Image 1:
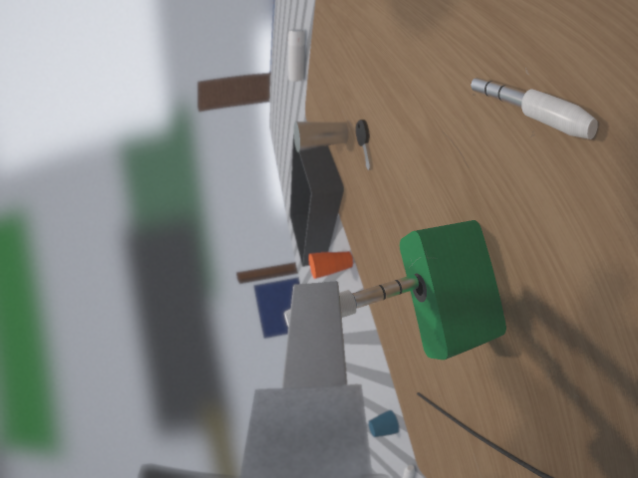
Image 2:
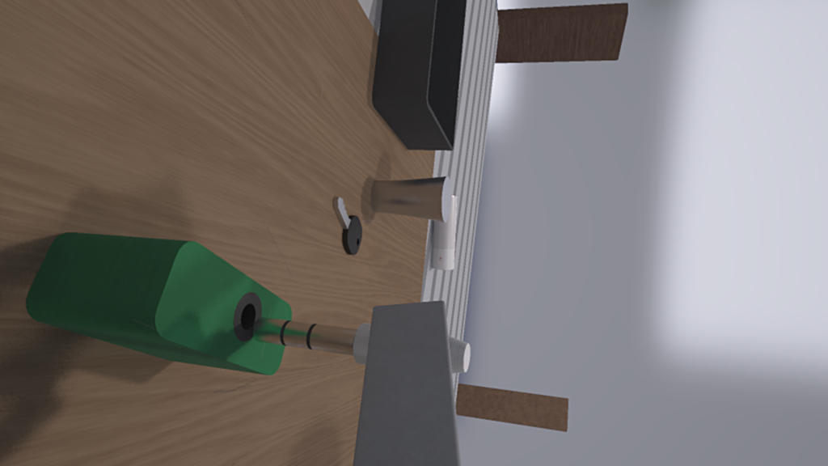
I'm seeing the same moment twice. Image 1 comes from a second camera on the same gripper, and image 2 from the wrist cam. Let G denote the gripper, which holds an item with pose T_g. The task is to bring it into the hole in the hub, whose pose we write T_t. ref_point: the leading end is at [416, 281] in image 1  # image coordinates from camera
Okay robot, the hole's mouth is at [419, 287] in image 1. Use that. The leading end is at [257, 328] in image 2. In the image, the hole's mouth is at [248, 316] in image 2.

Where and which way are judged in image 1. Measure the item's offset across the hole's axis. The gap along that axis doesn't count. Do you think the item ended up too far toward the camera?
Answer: Yes
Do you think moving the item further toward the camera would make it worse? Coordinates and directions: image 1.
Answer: Yes
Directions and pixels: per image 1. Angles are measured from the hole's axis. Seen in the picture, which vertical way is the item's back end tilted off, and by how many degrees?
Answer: Down, 4°
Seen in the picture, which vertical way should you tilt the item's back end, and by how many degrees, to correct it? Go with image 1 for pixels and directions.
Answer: Up, 4°
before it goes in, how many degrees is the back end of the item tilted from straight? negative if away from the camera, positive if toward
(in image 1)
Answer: +2°
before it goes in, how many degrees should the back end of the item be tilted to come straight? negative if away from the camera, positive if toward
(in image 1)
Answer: -2°
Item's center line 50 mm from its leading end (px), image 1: [301, 316]
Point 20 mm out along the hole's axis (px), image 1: [376, 298]
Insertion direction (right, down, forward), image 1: [0.96, -0.16, 0.21]
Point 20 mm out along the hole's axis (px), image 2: [319, 324]
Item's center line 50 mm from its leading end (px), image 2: [441, 354]
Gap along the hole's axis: 1.7 mm
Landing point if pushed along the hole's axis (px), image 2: [251, 328]
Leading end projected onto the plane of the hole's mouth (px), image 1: [419, 280]
